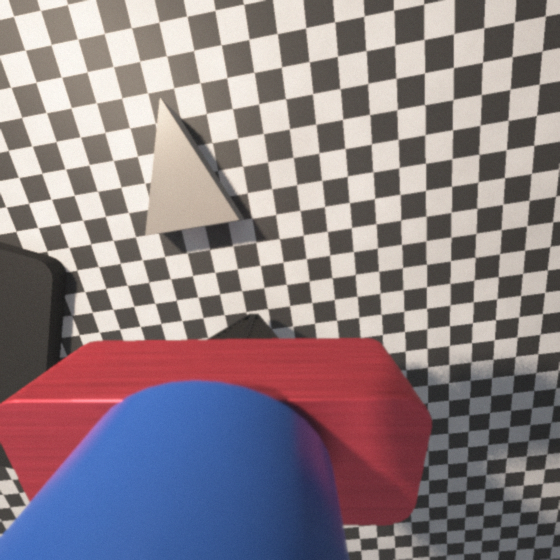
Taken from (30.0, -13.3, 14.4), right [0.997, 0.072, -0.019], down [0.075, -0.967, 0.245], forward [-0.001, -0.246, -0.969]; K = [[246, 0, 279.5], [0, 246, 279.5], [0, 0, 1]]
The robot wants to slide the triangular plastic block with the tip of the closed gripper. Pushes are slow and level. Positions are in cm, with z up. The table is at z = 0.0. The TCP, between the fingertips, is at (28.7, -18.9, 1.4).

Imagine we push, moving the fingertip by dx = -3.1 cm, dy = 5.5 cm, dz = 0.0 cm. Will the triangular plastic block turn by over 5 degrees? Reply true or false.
false

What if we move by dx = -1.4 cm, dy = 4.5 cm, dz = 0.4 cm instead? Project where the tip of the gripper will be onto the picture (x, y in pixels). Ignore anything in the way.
(229, 237)
